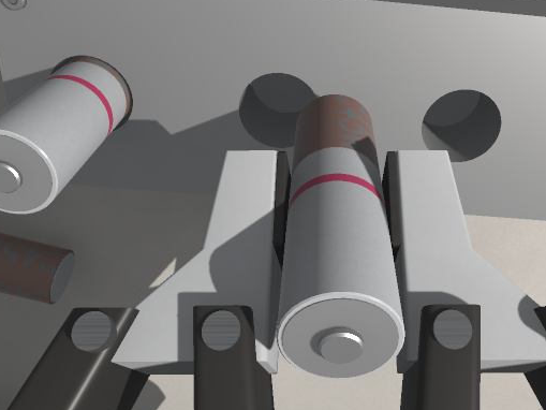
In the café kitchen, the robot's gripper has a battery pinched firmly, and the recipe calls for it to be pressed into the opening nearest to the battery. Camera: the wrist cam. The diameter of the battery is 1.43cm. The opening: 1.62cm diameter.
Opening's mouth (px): (279, 111)
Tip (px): (334, 128)
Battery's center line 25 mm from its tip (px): (336, 207)
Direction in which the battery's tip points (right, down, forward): [-0.02, -0.55, 0.84]
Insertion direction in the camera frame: [-0.01, -0.49, 0.87]
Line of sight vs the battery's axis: 27.9 degrees
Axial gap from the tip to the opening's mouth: 7.7 mm
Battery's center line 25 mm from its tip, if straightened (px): (333, 199)
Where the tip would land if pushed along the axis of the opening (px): (334, 112)
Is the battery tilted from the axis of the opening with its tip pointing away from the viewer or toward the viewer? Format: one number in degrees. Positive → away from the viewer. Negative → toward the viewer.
-3.2
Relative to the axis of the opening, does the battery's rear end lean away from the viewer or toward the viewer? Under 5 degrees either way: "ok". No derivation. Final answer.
ok
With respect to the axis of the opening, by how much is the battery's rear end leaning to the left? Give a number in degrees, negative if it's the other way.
-1.5
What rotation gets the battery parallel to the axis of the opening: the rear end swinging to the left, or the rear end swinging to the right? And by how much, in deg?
1.5 degrees left
